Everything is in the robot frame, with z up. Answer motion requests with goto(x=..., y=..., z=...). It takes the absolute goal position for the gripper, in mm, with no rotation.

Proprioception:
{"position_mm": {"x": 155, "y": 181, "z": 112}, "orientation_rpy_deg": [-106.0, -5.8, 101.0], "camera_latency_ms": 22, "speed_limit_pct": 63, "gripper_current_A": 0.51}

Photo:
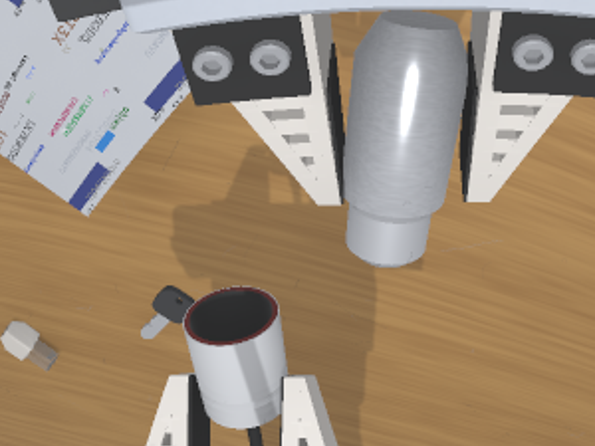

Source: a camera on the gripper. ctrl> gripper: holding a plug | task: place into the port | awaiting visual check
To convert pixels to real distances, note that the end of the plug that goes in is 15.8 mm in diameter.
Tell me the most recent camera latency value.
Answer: 22 ms

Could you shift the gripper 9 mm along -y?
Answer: goto(x=155, y=172, z=112)
